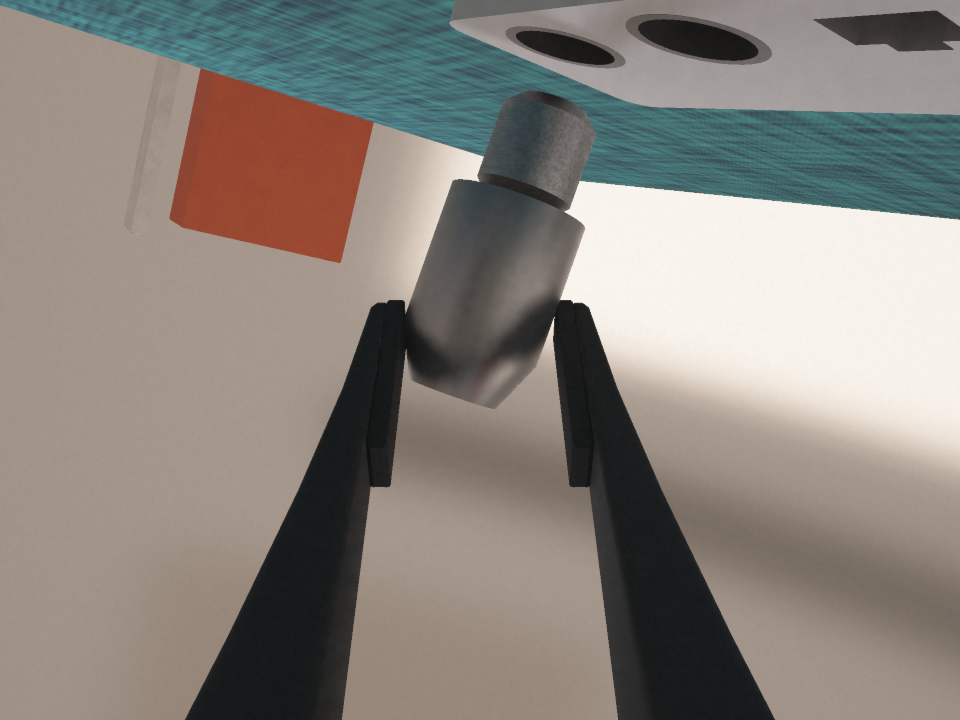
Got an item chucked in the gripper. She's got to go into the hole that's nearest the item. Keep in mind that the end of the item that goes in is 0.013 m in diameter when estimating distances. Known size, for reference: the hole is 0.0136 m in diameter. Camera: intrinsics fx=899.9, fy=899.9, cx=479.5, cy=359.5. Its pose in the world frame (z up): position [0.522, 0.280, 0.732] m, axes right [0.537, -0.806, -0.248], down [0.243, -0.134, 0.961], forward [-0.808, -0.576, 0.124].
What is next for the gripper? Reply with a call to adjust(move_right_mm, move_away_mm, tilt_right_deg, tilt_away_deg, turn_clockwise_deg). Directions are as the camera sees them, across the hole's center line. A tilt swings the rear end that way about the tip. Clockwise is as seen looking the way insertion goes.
adjust(-0.5, 2.1, 5, 7, 0)

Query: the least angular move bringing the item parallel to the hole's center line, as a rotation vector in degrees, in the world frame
[8, -3, 0]

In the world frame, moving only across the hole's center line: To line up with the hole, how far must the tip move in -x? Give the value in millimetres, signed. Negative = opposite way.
2.0

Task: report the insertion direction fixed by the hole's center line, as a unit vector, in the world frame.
[0.00, 0.00, -1.00]
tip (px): (553, 105)
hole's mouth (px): (565, 48)
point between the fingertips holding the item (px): (479, 319)
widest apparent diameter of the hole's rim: 102 px
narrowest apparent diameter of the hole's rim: 24 px
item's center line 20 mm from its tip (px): (503, 249)
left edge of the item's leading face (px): (521, 94)
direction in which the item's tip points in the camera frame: [0.33, -0.94, -0.01]
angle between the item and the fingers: 56 degrees
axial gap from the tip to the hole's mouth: 7.9 mm
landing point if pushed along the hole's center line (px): (569, 45)
